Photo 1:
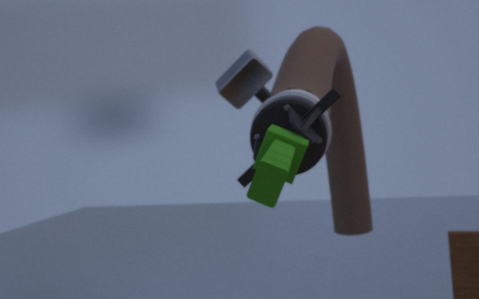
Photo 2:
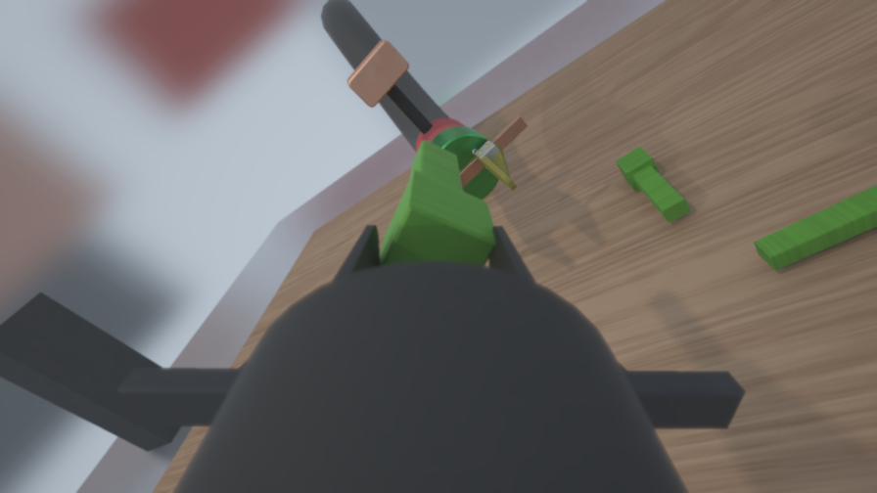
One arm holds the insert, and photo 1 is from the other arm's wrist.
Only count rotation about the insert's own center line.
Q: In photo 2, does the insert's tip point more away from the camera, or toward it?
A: Away

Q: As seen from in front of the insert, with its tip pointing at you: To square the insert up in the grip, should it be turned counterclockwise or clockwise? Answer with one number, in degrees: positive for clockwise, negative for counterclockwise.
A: 24

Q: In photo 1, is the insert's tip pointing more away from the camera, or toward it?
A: Toward

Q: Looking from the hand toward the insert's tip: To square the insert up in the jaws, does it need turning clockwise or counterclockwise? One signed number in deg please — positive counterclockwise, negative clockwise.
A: 24
